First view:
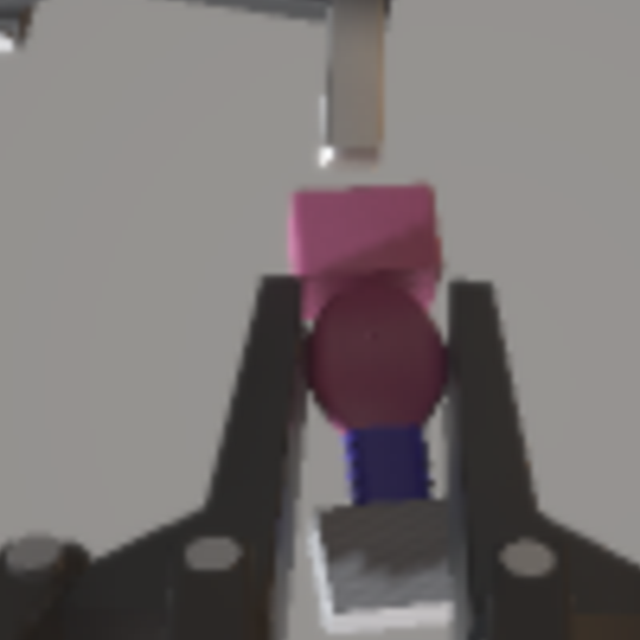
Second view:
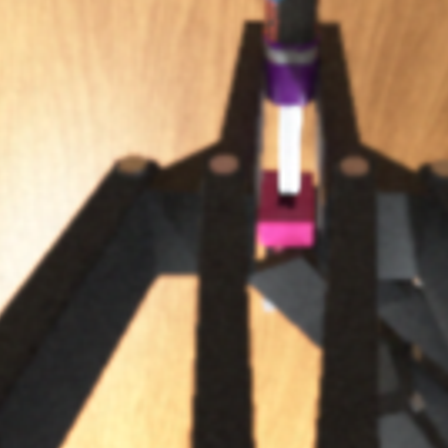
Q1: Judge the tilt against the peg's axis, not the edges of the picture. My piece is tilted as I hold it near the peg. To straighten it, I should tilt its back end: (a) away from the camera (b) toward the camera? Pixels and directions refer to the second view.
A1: b
